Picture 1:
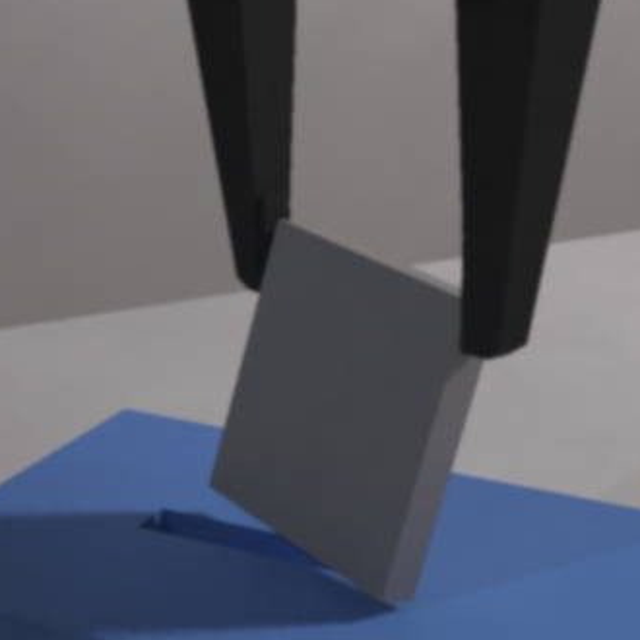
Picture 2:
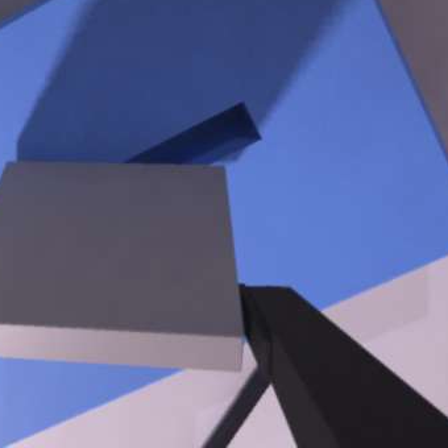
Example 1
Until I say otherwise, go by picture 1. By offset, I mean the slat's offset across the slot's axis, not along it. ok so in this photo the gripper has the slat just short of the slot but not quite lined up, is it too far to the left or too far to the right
too far to the right

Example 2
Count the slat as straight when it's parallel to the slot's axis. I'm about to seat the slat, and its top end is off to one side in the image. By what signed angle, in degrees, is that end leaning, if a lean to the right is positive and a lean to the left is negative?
12°

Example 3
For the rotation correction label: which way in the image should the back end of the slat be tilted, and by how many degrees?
Left, 12°

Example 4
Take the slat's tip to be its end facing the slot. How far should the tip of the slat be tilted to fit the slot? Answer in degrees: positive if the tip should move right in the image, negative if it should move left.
+12°

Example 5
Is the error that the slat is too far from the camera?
No

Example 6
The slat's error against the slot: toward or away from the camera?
Toward

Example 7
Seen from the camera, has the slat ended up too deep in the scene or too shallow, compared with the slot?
Too shallow

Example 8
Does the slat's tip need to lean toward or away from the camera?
It needs to lean away from the camera.

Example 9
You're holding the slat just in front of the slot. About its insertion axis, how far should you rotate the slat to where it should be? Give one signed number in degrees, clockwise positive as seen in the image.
-27°
